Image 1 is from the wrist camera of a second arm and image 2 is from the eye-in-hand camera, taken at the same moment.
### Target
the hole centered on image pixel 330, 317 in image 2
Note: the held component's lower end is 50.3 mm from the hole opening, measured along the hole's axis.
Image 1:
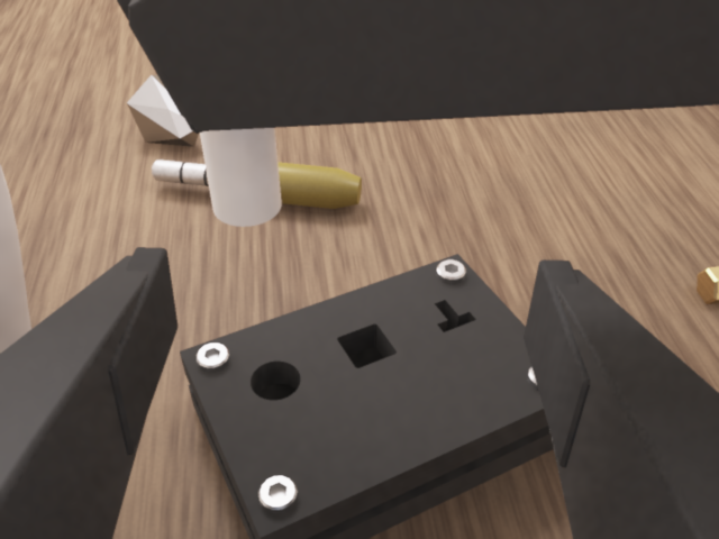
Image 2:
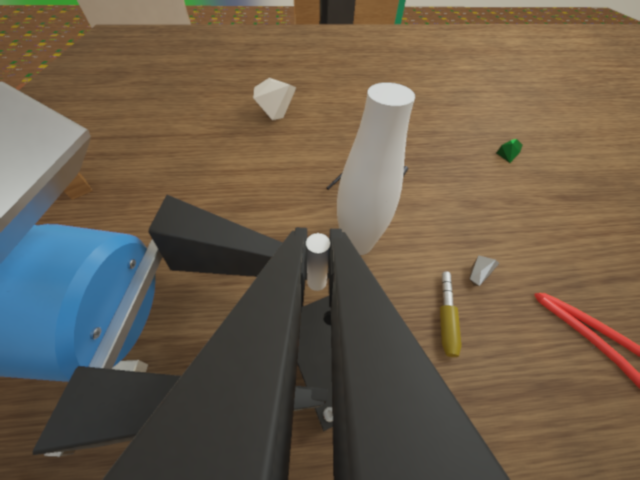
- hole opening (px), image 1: [275, 380]
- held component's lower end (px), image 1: [247, 205]
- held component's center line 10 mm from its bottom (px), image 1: [239, 143]
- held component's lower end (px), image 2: [316, 282]
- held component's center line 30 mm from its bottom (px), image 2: [318, 248]
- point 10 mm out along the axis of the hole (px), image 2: [331, 312]
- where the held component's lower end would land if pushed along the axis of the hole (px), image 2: [315, 318]
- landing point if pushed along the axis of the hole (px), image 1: [275, 420]
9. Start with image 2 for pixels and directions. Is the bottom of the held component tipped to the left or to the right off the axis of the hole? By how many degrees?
0°
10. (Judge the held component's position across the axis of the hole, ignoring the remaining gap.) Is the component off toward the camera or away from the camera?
toward the camera
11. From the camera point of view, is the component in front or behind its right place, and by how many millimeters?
In front, 1.3 mm
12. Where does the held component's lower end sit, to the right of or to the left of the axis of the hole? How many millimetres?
left, 9.5 mm
